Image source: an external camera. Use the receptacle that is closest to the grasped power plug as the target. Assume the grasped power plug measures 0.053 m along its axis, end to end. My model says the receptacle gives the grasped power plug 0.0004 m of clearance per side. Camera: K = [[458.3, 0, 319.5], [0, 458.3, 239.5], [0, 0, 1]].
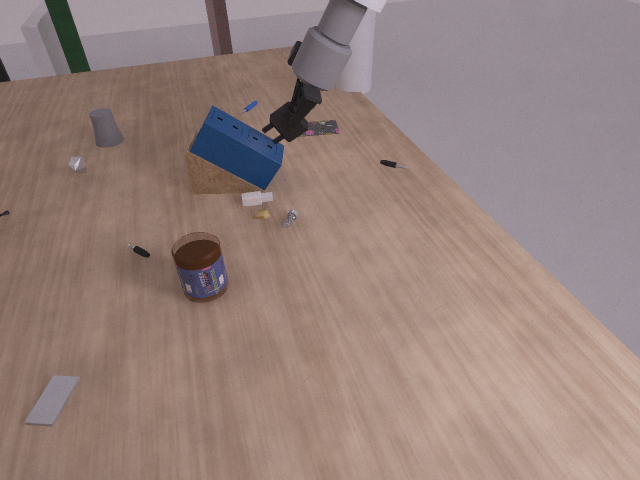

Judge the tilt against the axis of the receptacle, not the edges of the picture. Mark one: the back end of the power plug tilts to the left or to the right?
right
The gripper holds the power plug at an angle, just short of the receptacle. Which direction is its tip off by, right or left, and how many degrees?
Left, 21 degrees
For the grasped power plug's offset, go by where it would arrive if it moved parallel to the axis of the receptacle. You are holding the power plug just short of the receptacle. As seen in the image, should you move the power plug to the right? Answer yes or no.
No
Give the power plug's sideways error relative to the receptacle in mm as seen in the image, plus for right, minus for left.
+2.9 mm
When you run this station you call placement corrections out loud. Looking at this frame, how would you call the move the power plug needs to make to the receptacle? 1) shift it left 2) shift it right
1
